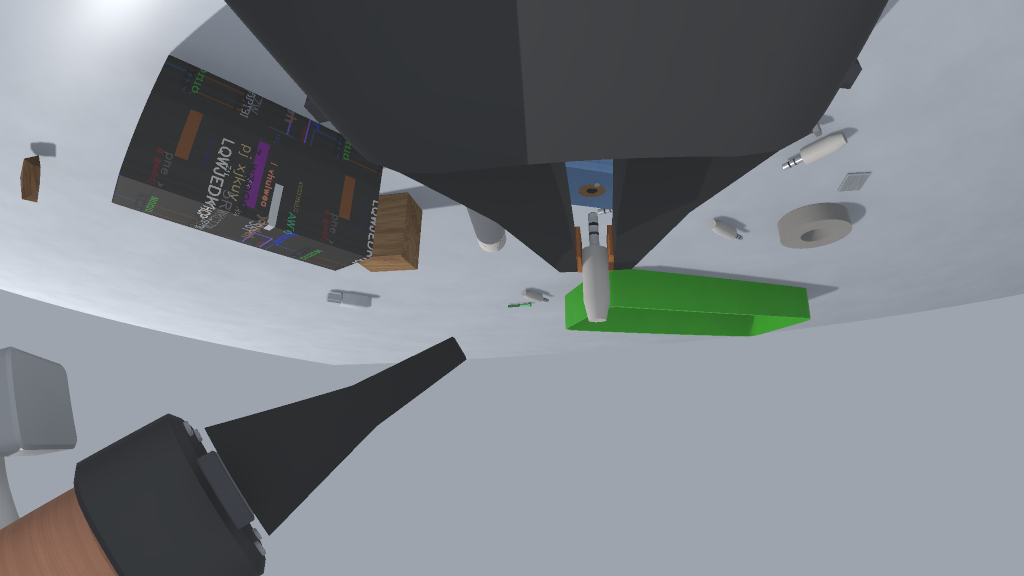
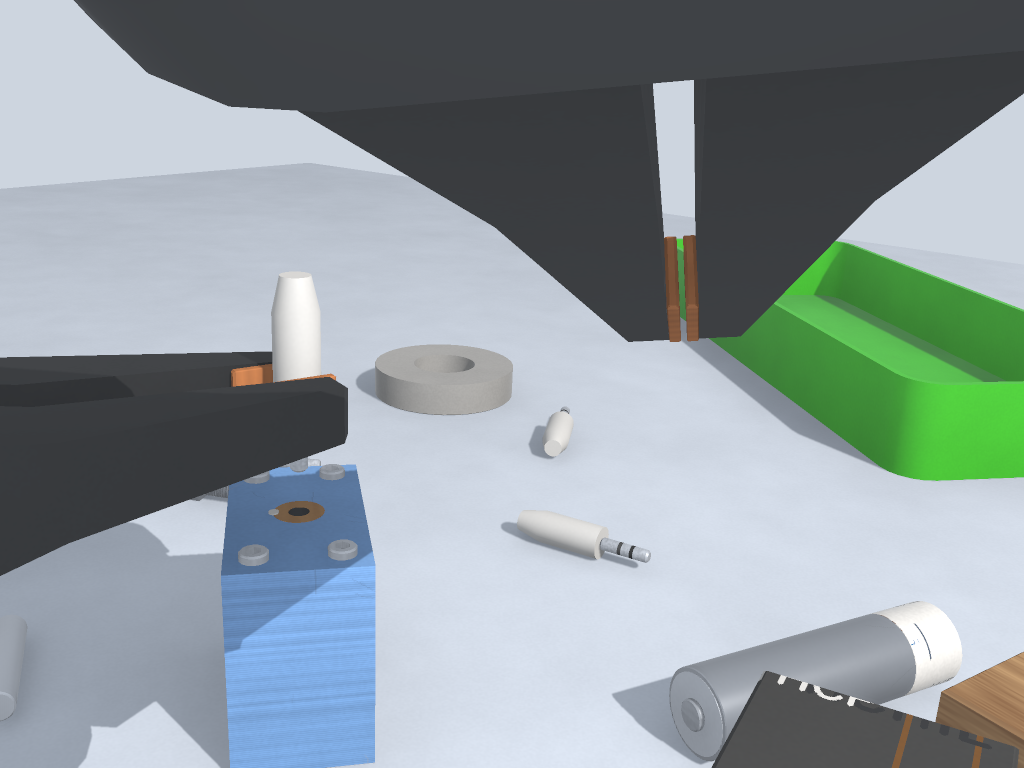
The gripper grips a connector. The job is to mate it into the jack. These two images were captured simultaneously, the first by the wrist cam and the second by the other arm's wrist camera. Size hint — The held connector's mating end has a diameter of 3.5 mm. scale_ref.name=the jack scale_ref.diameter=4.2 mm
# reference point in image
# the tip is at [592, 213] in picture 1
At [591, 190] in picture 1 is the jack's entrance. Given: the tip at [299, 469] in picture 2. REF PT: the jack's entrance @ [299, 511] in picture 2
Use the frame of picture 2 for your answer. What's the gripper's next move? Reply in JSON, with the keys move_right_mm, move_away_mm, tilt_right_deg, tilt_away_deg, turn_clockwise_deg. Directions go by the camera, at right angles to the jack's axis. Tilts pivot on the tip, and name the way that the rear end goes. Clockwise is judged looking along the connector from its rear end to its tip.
{"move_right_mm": -0.2, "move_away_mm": 0.2, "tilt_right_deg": 0, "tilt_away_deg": 0, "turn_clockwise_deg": 0}
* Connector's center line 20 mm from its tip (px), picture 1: [595, 266]
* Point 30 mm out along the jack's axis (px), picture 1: [596, 268]
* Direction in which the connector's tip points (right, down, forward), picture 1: [0.01, -0.96, 0.27]
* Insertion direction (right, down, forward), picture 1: [0.00, -0.96, 0.27]
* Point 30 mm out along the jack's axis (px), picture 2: [295, 367]
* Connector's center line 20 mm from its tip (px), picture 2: [297, 372]
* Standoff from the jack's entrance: 0.91 cm
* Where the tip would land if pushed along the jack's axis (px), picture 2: [300, 512]
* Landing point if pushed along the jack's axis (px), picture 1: [591, 190]
